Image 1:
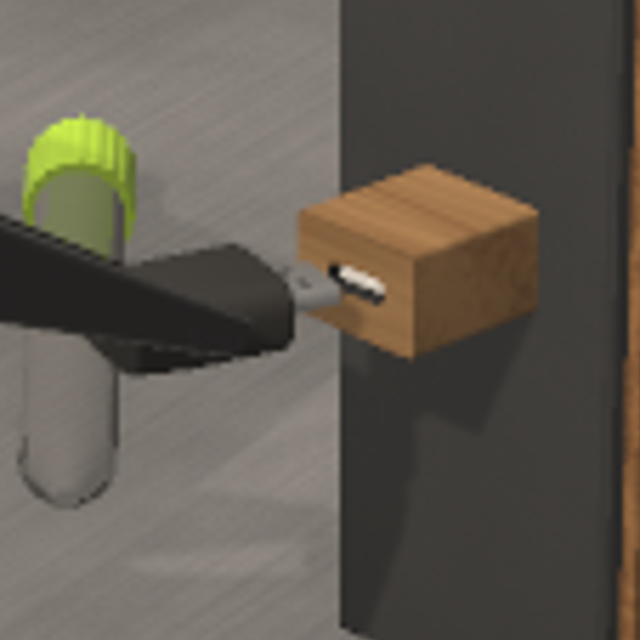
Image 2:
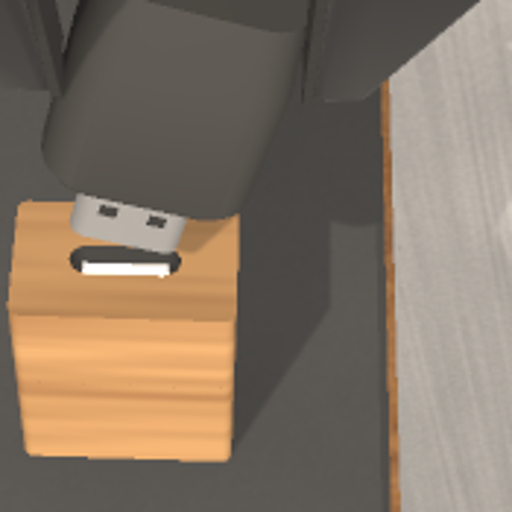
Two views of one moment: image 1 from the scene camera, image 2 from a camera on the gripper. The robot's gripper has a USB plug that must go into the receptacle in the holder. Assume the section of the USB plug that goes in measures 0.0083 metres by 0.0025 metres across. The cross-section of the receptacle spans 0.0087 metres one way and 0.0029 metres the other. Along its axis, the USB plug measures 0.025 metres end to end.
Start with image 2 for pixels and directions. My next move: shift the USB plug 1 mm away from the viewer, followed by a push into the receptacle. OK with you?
Not yet. Swing the USB plug's rear end 15° to the left, pivoting on its tip. Then make that move, and slide it straight in.

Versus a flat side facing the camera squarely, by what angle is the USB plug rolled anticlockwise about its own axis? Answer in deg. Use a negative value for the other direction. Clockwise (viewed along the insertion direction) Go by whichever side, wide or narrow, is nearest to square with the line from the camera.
11

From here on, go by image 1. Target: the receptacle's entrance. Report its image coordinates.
(355, 284)

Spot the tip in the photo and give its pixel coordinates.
(323, 282)

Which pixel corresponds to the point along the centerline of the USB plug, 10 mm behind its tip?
(236, 300)

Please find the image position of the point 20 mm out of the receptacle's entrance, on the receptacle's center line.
(210, 337)

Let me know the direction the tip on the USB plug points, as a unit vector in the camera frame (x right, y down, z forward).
[0.88, -0.23, 0.41]

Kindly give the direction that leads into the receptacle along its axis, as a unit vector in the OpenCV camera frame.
[0.73, -0.34, 0.59]

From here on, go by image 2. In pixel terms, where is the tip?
(123, 234)

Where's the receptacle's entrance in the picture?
(125, 260)

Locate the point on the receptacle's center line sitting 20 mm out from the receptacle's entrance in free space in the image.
(117, 57)

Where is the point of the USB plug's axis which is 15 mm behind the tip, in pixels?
(173, 86)

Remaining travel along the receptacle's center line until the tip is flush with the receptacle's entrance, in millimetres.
4 mm

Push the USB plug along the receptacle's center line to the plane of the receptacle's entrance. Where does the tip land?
(124, 275)

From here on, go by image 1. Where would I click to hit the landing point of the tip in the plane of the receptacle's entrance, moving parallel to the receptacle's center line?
(355, 270)
